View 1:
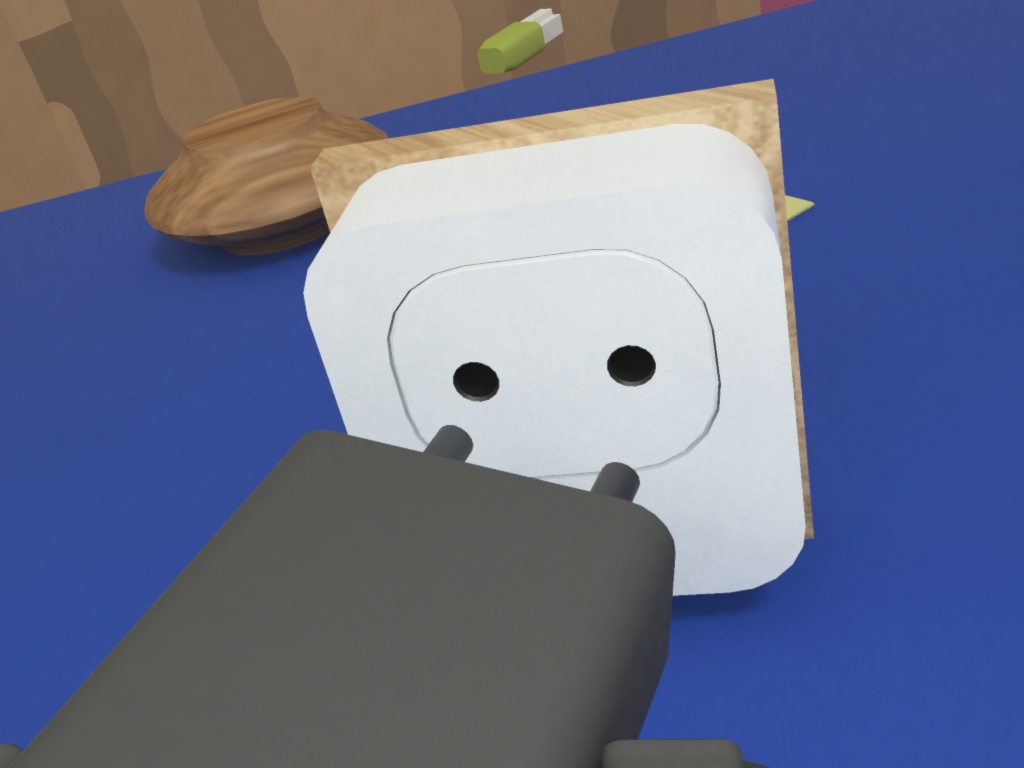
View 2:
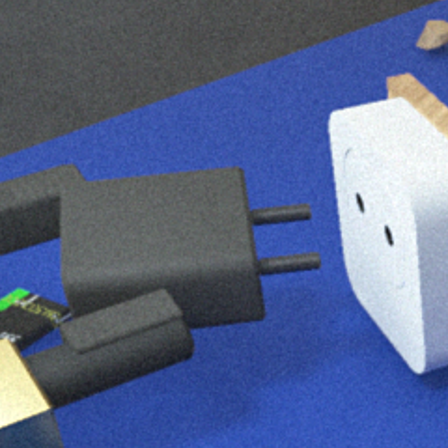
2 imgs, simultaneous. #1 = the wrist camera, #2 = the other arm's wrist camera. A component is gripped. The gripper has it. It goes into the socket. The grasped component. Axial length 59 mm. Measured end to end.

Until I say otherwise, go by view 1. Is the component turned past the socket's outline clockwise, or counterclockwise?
clockwise
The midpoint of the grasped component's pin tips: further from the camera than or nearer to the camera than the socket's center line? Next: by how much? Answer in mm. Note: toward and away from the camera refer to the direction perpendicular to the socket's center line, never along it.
0 mm
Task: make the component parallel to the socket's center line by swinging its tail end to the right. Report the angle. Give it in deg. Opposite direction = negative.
14
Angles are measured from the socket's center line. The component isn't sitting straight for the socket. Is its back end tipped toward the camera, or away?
Away
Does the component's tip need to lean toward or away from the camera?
It needs to lean away from the camera.
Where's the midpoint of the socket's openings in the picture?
(552, 374)
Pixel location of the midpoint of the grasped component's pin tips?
(537, 456)
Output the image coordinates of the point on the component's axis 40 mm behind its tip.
(362, 748)
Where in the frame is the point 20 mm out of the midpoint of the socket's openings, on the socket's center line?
(532, 476)
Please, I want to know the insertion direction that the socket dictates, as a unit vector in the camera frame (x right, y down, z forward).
[0.14, -0.55, 0.83]
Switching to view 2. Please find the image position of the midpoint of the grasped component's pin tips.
(315, 235)
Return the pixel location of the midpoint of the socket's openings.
(374, 219)
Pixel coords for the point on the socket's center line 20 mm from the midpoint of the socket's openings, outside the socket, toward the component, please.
(300, 238)
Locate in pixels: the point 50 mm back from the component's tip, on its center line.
(108, 258)
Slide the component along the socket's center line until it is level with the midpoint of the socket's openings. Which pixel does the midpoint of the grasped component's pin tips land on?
(374, 220)
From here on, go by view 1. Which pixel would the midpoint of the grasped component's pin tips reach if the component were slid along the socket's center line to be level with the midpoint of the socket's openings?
(552, 376)
